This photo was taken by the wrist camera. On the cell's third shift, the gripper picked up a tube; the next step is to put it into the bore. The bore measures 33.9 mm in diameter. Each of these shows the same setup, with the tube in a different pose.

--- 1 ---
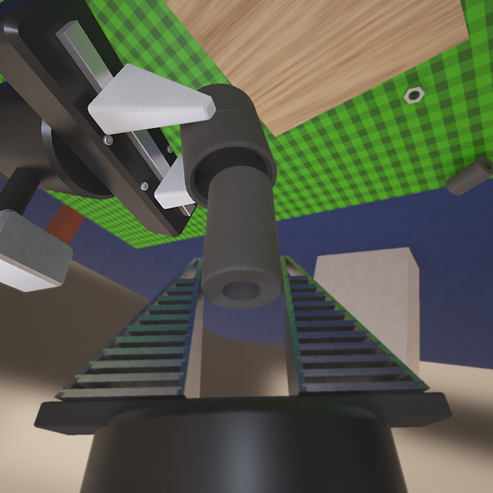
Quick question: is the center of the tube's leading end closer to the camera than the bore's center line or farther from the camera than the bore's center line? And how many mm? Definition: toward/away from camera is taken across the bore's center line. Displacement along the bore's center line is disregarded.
Farther, 5.3 mm
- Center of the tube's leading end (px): (240, 191)

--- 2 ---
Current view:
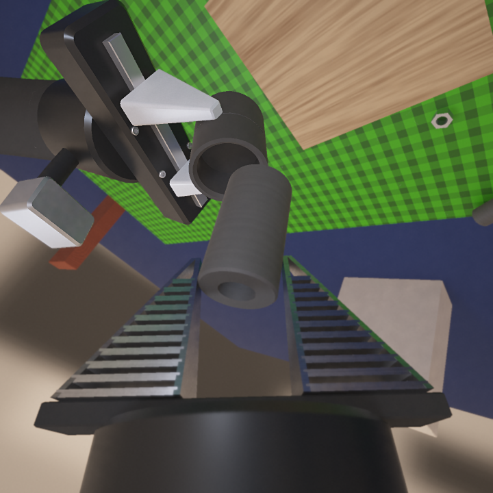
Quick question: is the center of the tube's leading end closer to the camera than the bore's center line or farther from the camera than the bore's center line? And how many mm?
Closer, 8.8 mm
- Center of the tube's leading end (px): (259, 190)

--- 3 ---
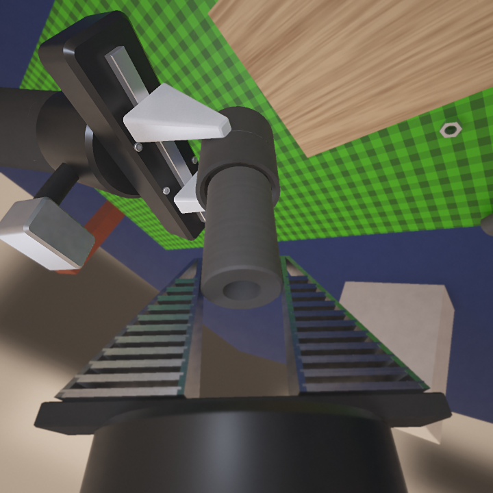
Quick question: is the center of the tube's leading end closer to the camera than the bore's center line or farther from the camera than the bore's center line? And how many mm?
Closer, 7.1 mm
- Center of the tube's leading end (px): (239, 192)

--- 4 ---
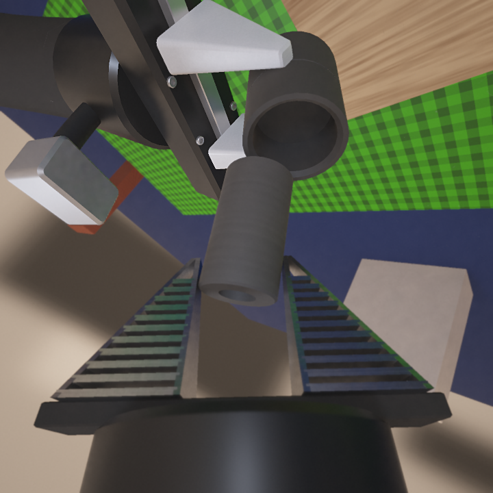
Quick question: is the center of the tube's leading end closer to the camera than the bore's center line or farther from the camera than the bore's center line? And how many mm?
Farther, 14.0 mm
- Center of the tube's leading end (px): (259, 179)

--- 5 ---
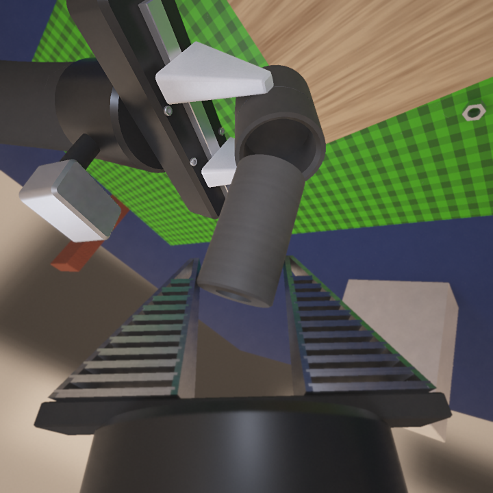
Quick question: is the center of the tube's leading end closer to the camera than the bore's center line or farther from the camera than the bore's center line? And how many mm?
Closer, 3.0 mm
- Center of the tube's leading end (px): (270, 176)

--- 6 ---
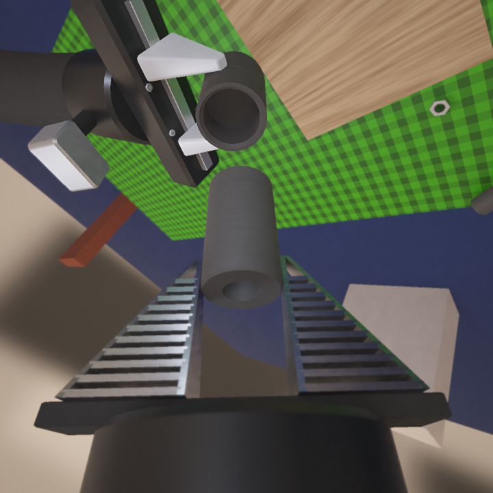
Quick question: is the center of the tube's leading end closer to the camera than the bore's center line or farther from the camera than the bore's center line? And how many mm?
Farther, 1.3 mm
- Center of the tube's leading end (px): (240, 191)

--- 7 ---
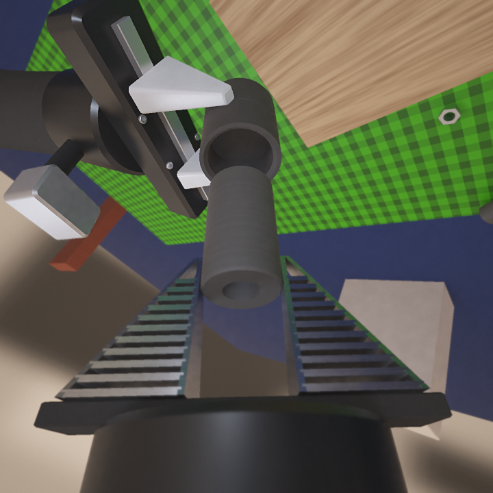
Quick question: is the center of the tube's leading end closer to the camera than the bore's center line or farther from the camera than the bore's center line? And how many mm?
0.0 mm
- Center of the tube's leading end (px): (240, 191)

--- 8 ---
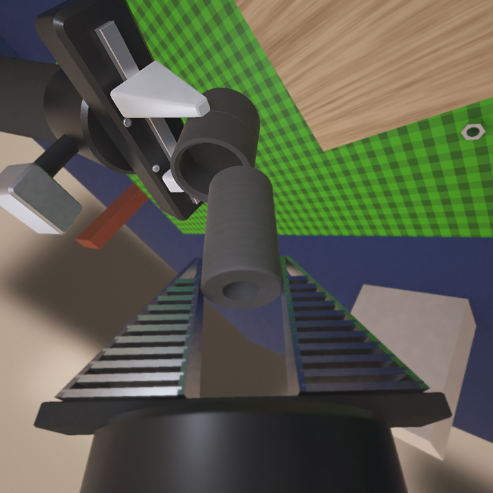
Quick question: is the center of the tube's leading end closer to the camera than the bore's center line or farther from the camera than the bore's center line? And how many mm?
Closer, 6.9 mm
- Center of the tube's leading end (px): (240, 191)
